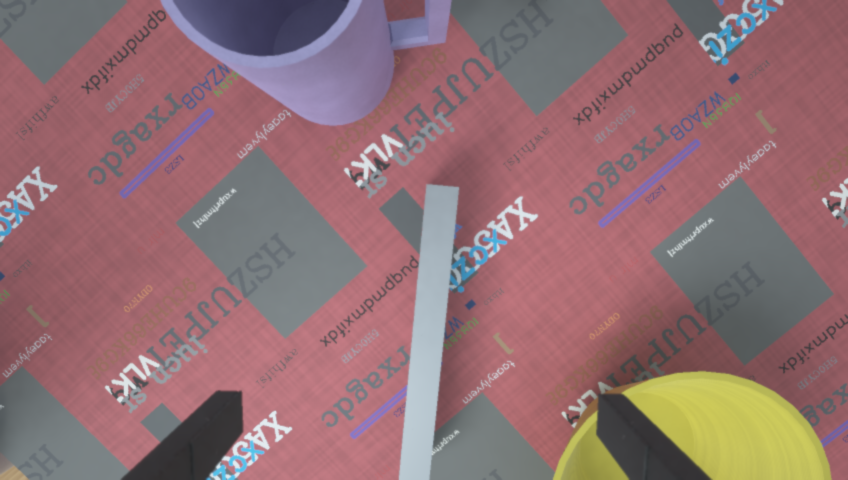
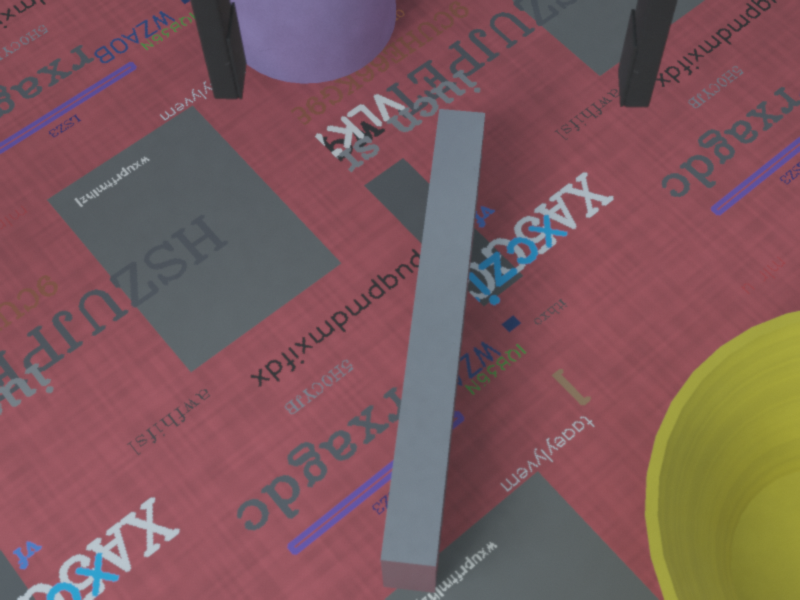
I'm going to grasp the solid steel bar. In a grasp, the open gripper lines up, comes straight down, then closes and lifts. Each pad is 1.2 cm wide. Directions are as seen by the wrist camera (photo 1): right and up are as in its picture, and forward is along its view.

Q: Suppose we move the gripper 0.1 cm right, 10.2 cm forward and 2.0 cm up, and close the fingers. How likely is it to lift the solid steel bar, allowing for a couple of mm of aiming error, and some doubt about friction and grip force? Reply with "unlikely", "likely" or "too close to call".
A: too close to call

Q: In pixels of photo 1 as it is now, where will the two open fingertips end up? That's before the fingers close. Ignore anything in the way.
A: (331, 292) and (516, 294)

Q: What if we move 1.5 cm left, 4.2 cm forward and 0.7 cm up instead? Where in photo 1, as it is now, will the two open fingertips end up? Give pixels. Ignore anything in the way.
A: (251, 345) and (509, 348)
